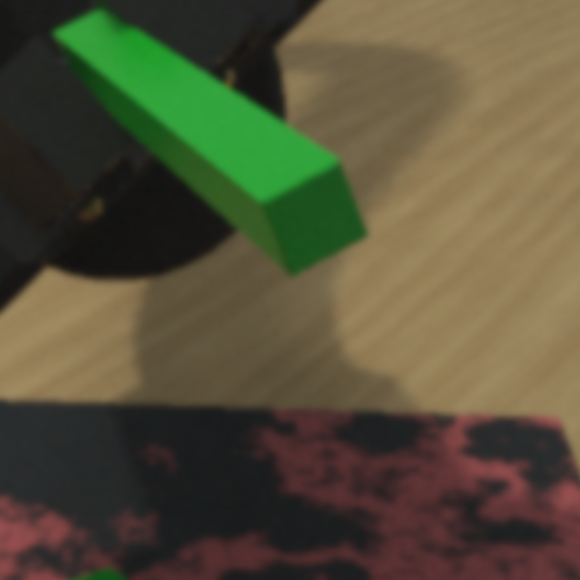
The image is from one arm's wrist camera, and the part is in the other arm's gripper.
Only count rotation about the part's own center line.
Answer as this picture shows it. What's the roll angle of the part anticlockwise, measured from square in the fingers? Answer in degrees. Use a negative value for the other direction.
-18
